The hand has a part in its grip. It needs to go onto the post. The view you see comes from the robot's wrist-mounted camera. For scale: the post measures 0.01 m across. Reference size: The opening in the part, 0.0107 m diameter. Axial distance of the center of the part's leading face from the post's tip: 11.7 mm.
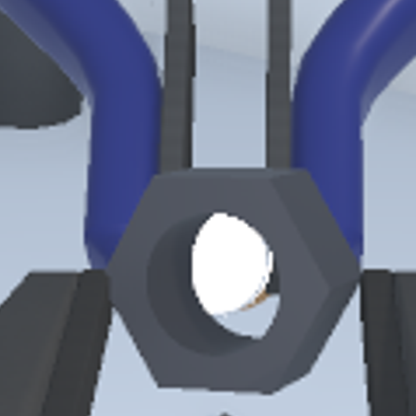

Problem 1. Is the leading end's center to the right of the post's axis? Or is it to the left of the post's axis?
Right
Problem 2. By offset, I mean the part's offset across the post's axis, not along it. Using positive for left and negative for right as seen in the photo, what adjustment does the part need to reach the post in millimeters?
+3.8 mm
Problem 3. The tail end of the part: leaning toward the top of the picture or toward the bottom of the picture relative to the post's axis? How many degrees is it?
Down, 6 degrees
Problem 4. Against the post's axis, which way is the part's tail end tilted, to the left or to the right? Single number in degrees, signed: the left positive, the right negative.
20
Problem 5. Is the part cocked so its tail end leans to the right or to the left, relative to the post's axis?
Left
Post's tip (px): [212, 260]
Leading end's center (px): [254, 269]
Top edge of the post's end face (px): [212, 204]
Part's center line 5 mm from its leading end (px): [230, 278]
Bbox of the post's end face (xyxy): [156, 205, 268, 316]
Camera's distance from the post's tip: 14.8 cm
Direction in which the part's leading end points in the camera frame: [0.34, -0.13, 0.93]
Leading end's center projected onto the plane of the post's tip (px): [257, 265]
